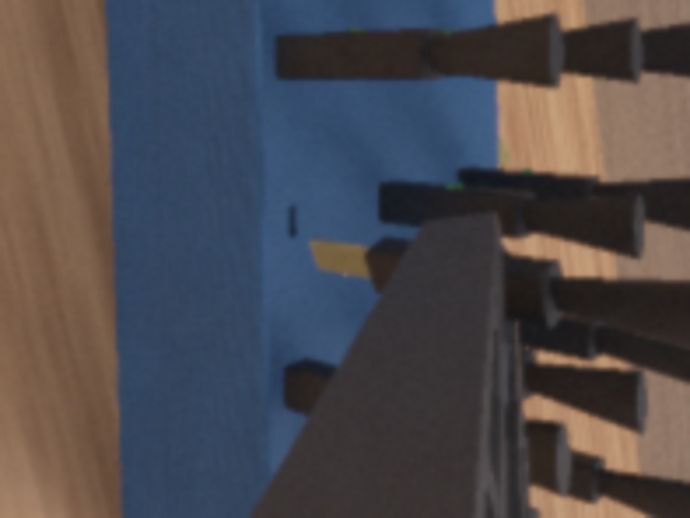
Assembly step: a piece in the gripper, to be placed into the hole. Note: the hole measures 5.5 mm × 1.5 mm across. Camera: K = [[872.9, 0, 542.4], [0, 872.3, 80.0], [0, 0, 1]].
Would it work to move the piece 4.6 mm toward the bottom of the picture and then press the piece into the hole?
Not yet. That move goes the wrong way. Turn the piece 19.6° clockwise, as seen from its rear end. Shift the piece 4.6 mm toward the top of the picture. Then slide it straight in.
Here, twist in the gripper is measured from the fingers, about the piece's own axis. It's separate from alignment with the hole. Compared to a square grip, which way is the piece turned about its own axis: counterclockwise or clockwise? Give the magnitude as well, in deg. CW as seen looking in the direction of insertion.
Can't tell exactly from this view: somewhere between 6.0° clockwise and 26.0° counterclockwise. A closer look or another angle would help.
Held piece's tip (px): (316, 254)
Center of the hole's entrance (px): (292, 221)
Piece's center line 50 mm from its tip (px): (586, 298)
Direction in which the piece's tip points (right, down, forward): [-0.82, 0.00, 0.57]
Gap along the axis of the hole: 7.2 mm
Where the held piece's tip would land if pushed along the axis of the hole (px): (286, 249)
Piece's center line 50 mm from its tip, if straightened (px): (588, 297)
